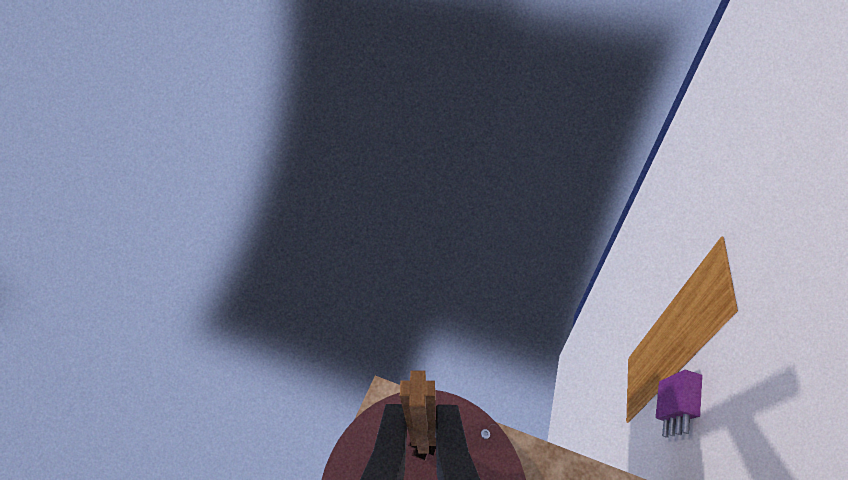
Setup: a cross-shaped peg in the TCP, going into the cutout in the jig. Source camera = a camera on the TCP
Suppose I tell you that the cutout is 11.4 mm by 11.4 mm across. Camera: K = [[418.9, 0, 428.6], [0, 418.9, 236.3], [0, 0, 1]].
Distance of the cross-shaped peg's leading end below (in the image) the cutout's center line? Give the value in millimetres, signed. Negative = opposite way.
-0.3

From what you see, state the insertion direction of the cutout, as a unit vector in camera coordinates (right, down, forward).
[-0.02, 0.65, 0.76]

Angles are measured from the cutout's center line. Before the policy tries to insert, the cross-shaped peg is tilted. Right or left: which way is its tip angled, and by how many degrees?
Right, 2 degrees

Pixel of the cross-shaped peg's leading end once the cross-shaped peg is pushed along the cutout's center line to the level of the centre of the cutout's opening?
[423, 443]

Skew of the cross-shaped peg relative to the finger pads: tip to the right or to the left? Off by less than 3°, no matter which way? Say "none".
none

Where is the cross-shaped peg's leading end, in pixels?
[423, 440]

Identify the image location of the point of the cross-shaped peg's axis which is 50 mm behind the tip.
[420, 408]

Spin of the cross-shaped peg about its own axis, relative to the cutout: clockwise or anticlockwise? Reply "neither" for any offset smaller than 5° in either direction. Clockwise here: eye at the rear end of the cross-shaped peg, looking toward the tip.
Anticlockwise

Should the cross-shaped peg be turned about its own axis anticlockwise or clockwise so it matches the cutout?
Clockwise

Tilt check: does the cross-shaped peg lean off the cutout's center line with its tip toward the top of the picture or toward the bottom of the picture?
Up

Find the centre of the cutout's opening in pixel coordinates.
[423, 444]

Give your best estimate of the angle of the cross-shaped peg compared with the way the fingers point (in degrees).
56°

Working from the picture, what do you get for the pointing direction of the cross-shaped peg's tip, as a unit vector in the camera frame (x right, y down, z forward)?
[0.02, 0.60, 0.80]
